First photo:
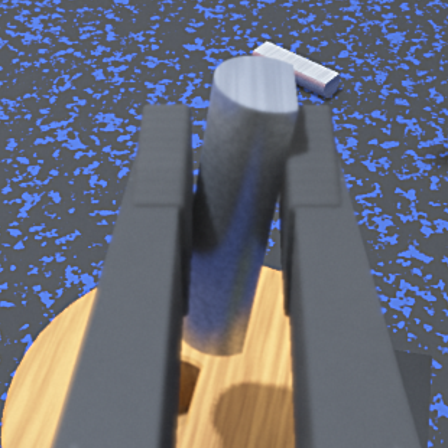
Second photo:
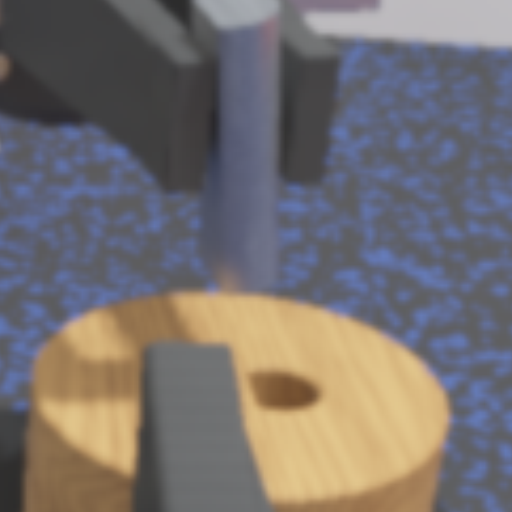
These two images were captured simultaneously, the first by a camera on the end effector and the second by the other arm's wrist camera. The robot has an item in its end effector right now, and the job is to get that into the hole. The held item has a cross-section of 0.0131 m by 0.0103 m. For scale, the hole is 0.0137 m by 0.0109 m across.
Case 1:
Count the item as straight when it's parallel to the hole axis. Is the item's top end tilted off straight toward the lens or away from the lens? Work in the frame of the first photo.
Away from the lens, 4 degrees.
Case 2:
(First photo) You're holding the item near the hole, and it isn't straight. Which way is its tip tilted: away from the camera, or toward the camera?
toward
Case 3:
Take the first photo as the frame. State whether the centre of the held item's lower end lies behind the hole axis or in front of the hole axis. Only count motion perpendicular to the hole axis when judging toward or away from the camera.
in front
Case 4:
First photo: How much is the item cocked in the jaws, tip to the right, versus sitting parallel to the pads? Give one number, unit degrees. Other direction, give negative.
-9
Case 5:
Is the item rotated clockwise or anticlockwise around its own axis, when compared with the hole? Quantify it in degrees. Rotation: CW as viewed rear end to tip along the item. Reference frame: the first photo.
anticlockwise, 11°
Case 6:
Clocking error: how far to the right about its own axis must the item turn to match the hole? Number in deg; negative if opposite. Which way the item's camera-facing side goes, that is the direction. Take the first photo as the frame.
-11
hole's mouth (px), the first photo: [169, 389]
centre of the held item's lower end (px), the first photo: [217, 323]
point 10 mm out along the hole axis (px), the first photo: [166, 351]
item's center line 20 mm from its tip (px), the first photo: [237, 222]
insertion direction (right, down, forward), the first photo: [-0.01, 0.77, 0.63]
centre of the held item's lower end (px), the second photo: [235, 273]
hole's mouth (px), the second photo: [276, 387]
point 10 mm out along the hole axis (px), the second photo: [284, 331]
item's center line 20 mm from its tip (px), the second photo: [233, 155]
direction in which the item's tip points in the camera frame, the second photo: [0.09, 0.80, 0.59]
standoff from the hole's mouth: 20 mm
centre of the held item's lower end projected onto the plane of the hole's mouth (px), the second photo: [222, 385]
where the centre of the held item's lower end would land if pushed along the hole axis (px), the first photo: [218, 400]
